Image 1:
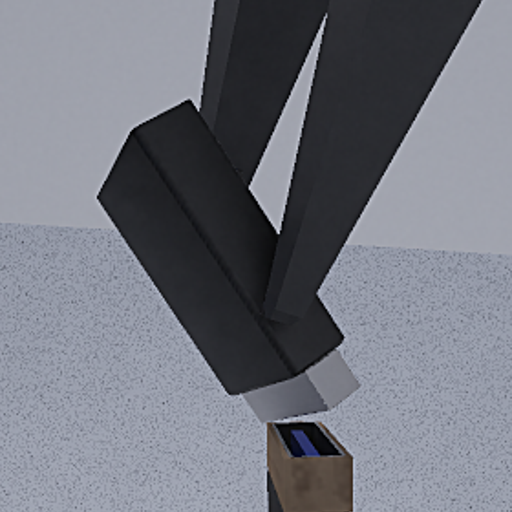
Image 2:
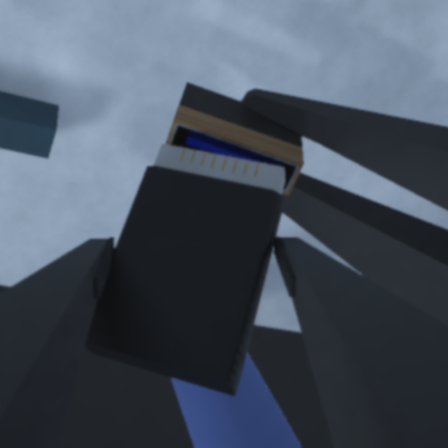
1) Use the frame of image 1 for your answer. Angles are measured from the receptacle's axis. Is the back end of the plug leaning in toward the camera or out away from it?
toward
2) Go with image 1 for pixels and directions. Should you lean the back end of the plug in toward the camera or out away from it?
away
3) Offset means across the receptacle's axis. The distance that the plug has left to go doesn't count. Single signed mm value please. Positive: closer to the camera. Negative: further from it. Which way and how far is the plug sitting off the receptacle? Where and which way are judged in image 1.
-2
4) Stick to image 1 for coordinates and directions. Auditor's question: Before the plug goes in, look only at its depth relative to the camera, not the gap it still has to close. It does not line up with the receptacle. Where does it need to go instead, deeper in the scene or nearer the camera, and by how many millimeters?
Nearer the camera, 2 mm
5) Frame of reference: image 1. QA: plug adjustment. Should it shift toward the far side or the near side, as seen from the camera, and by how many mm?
Near side, 2 mm
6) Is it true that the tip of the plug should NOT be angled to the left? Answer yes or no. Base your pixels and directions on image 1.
no
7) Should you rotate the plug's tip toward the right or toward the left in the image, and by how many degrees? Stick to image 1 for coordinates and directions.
Toward the left, 32°
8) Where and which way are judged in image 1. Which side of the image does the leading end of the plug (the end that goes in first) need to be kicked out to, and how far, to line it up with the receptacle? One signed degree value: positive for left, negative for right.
32°
